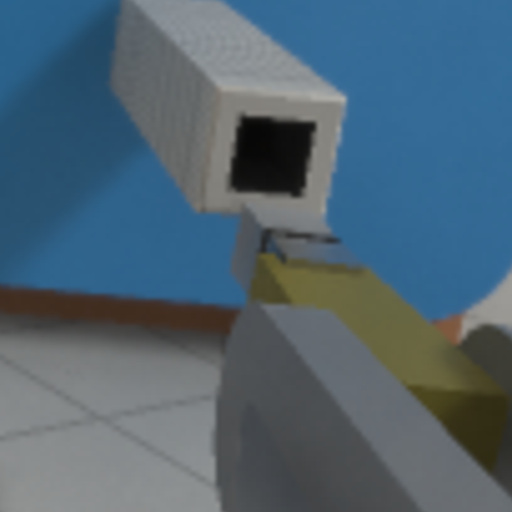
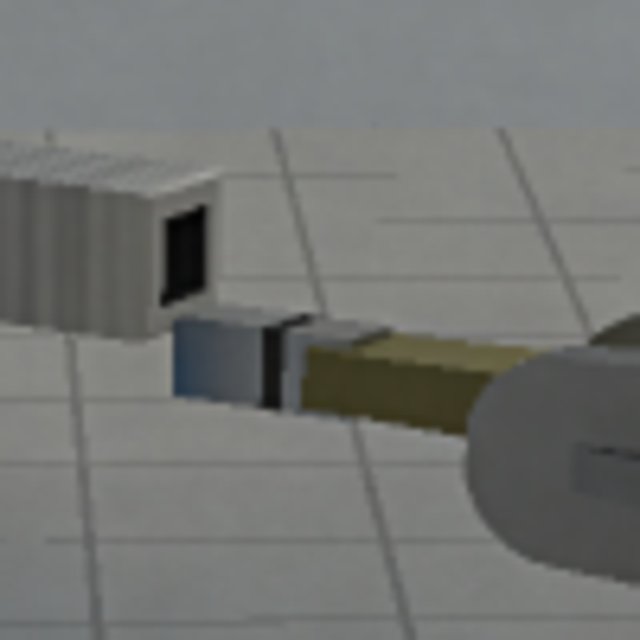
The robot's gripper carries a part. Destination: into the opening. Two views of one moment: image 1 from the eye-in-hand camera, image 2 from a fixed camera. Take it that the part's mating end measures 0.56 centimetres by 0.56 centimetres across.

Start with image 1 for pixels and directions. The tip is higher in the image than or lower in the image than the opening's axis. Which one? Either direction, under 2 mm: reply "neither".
Lower

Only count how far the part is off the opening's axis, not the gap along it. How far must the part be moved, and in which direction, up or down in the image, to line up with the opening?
6.7 mm up
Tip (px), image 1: [270, 239]
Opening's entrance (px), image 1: [271, 156]
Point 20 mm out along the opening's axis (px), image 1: [344, 234]
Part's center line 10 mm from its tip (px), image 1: [303, 281]
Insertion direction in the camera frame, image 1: [0.01, -0.29, 0.96]
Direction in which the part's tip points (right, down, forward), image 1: [0.01, -0.29, 0.96]
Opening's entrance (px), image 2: [184, 255]
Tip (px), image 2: [192, 348]
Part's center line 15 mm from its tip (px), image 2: [386, 376]
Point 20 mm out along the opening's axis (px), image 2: [446, 290]
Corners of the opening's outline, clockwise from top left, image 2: [163, 221], [207, 205], [205, 289], [162, 306]
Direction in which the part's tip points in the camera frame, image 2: [-0.82, -0.20, 0.53]
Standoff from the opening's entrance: 0.2 mm
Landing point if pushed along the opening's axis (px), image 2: [191, 348]
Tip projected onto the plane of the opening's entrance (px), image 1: [269, 239]

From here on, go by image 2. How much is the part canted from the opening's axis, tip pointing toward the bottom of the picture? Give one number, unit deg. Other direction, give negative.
0.0
